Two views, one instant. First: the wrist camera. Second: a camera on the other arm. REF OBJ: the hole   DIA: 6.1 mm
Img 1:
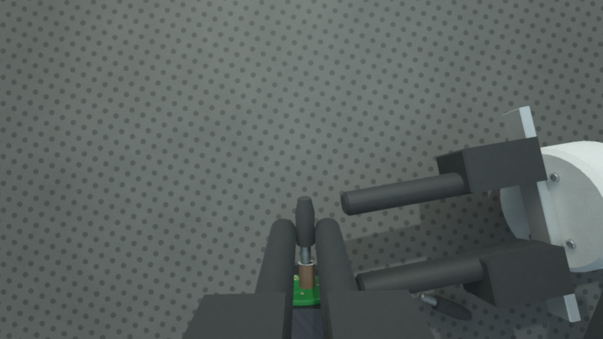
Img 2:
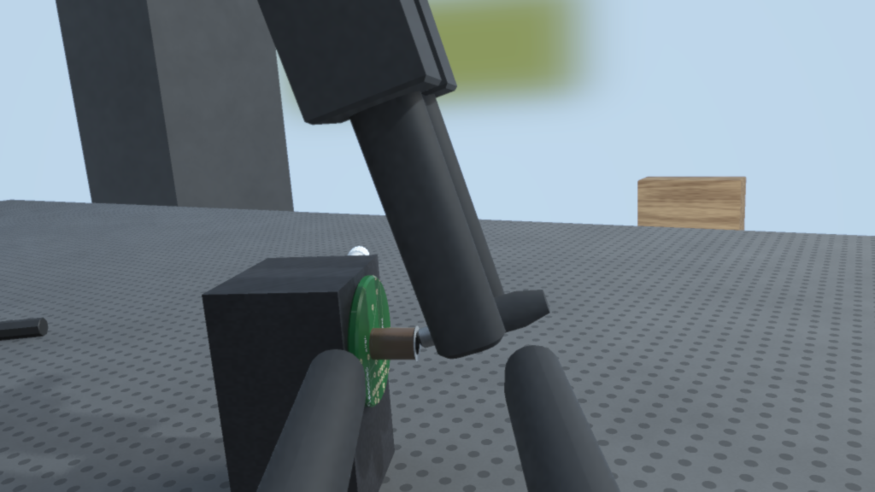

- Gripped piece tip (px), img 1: (305, 261)
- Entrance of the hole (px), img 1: (307, 262)
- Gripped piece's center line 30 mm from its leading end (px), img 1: (304, 207)
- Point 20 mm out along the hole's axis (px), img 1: (306, 224)
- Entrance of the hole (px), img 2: (417, 343)
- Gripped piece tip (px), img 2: (419, 338)
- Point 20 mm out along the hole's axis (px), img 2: (492, 343)
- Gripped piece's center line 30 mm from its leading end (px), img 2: (528, 306)
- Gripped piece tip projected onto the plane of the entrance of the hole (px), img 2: (417, 338)
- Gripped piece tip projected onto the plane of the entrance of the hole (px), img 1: (305, 263)

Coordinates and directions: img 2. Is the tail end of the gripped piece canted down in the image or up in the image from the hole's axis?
Up

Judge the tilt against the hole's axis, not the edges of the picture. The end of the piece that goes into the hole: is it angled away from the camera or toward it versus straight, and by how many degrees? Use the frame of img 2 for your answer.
Away from the camera, 5°

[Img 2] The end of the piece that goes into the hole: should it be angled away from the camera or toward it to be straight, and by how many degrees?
Toward the camera, 5°

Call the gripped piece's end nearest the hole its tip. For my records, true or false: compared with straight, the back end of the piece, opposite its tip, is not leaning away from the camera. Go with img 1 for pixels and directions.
True

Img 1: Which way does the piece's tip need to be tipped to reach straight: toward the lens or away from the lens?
Toward the lens, by 16°.
